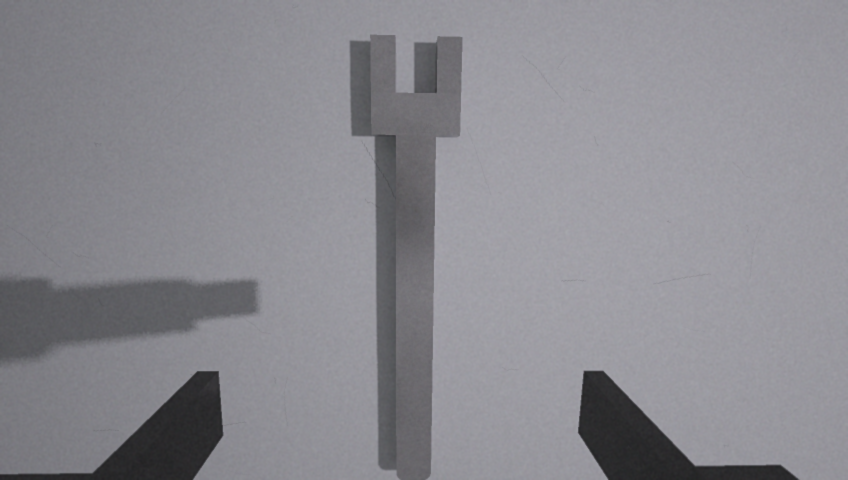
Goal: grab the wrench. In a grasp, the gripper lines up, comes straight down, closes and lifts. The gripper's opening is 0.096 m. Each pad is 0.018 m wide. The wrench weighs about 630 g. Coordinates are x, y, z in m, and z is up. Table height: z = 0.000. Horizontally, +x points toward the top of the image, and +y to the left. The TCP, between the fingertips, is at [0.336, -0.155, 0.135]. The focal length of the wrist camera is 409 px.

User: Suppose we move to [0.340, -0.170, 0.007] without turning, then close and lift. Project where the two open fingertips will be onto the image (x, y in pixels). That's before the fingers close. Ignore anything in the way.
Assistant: [347, 267] and [513, 268]

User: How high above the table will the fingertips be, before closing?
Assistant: 0.007 m

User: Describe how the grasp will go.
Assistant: It's held firmly, and lifts cleanly.

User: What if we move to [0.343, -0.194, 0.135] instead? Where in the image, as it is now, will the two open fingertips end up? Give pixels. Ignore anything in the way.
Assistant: [372, 373] and [721, 372]

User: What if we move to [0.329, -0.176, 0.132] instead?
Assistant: [308, 414] and [644, 412]

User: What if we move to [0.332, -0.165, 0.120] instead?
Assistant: [281, 383] and [590, 382]

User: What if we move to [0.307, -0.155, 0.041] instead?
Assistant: [310, 348] and [499, 348]
